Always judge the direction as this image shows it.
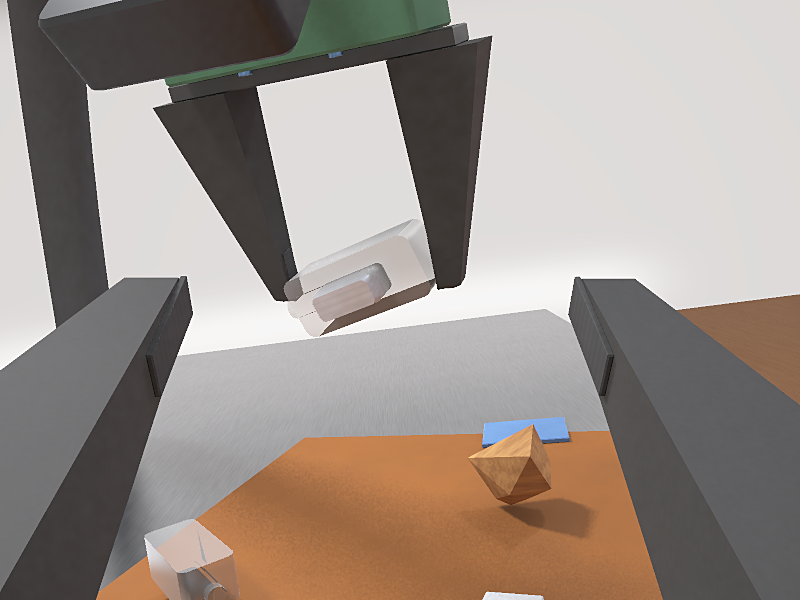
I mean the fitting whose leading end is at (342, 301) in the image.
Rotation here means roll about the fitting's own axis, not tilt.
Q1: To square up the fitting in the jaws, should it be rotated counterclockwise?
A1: No
